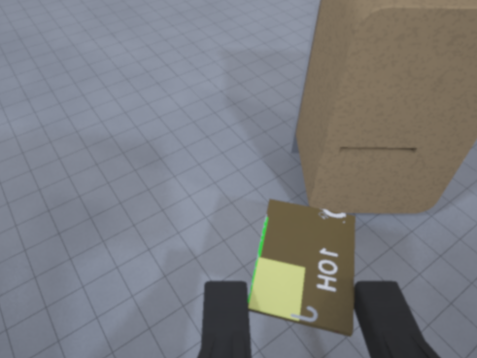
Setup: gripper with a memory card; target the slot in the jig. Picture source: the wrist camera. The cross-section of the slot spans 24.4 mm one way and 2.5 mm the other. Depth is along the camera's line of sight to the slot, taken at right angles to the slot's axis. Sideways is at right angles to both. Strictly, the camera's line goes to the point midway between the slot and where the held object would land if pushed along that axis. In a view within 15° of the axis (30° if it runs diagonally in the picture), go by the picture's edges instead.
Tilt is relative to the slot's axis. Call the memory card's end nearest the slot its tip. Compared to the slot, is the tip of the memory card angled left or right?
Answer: Right.
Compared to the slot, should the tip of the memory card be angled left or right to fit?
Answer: Left.
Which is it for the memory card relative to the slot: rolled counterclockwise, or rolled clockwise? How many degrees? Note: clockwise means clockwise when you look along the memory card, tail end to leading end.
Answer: counterclockwise, 1°
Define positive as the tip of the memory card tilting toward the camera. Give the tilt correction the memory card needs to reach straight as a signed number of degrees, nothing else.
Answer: 5
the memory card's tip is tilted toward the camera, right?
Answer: no
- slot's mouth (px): [377, 150]
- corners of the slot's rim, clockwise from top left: [340, 147], [417, 147], [414, 153], [338, 152]
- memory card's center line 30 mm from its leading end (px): [299, 313]
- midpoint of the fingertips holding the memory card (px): [299, 291]
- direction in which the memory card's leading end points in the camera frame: [0.24, -0.66, 0.71]
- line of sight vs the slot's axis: 50°
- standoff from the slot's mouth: 21.2 mm
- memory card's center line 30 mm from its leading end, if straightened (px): [331, 317]
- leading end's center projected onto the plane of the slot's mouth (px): [300, 153]
